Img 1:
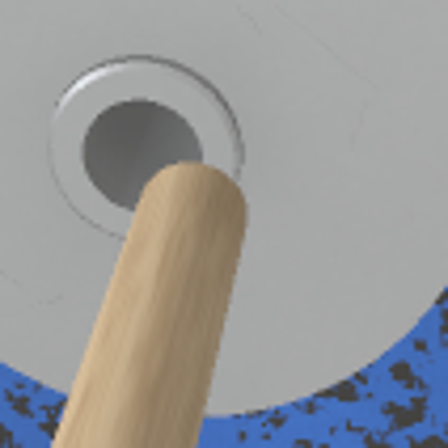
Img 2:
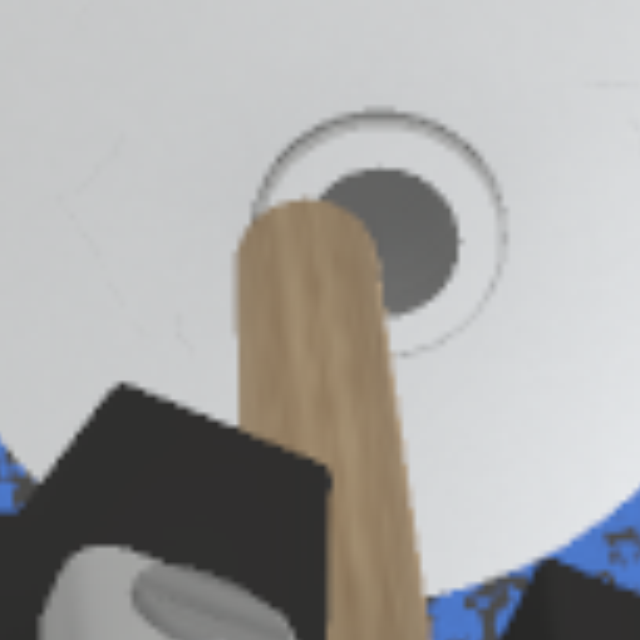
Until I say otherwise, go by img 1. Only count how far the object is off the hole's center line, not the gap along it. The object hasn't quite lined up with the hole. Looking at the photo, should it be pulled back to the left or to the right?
It should be pulled back to the left.

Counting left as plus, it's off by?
-4.3 mm
